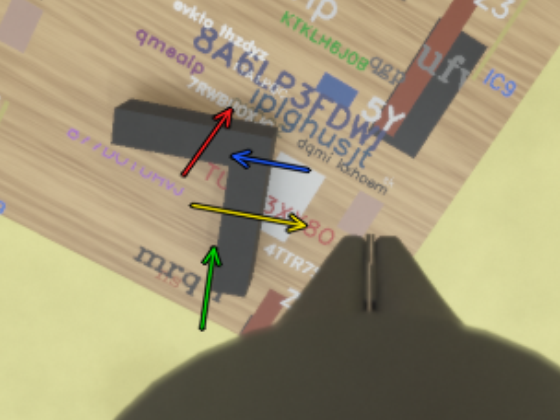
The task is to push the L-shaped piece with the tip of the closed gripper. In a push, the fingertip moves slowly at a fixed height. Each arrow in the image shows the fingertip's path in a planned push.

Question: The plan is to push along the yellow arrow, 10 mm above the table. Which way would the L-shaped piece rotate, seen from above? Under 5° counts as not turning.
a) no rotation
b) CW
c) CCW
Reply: c
